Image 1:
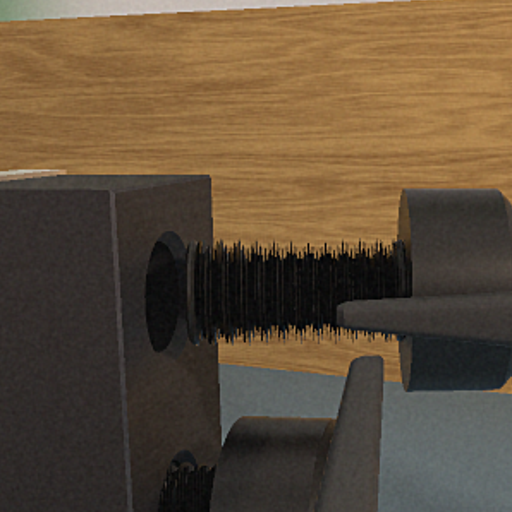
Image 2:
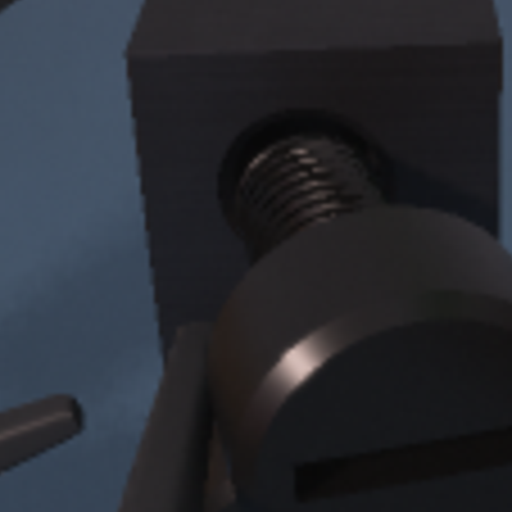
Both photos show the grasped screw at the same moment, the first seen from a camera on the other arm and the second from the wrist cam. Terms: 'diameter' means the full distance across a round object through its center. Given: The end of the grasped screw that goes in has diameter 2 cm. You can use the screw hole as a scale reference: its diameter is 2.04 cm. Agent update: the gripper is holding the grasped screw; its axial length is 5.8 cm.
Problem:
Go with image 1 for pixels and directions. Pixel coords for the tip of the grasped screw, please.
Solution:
[190, 292]
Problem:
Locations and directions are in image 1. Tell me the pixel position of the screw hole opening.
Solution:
[170, 297]
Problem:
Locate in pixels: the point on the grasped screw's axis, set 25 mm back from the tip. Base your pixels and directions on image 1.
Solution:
[328, 291]
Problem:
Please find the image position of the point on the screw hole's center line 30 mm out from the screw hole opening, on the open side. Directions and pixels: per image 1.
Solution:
[331, 299]
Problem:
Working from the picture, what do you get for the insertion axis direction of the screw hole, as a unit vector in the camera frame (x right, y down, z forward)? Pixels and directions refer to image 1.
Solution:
[-0.99, -0.02, 0.11]
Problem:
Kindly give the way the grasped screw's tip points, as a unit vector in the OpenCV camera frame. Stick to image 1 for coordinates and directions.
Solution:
[-0.99, 0.01, -0.12]
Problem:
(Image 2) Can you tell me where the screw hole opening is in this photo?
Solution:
[306, 189]
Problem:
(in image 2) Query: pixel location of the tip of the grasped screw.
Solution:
[306, 197]
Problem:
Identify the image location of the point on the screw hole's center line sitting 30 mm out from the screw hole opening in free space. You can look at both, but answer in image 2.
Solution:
[298, 307]
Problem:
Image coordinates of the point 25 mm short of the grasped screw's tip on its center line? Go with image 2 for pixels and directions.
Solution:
[347, 293]
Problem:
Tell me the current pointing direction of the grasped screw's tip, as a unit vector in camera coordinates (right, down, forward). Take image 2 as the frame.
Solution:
[-0.25, -0.50, 0.83]
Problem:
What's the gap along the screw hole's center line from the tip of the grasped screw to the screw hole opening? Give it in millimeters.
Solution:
4 mm
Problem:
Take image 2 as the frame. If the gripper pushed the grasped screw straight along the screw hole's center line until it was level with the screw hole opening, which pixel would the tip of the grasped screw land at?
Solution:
[307, 184]
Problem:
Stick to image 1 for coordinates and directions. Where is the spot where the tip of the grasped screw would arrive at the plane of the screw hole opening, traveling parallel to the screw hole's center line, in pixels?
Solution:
[170, 292]
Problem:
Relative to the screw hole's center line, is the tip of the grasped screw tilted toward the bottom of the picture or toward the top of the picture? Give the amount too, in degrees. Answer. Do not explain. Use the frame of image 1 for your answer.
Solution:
2° down
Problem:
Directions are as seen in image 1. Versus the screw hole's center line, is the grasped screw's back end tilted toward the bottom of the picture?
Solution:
no
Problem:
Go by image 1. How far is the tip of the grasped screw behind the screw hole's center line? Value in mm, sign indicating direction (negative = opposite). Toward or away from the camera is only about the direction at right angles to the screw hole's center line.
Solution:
0
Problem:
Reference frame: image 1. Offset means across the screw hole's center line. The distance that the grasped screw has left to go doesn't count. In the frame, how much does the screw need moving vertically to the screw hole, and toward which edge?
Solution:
1 mm, toward the bottom edge
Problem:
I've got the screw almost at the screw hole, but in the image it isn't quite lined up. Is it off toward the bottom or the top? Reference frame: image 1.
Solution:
top
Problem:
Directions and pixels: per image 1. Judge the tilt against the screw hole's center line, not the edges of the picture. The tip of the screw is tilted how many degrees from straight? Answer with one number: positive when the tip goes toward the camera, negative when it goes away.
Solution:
+13°
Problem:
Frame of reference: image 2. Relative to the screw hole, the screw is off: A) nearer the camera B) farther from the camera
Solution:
A
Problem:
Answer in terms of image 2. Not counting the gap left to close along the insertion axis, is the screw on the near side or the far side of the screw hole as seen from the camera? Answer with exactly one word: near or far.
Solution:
near
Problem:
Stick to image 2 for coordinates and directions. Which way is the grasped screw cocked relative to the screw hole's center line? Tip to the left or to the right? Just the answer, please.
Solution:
left
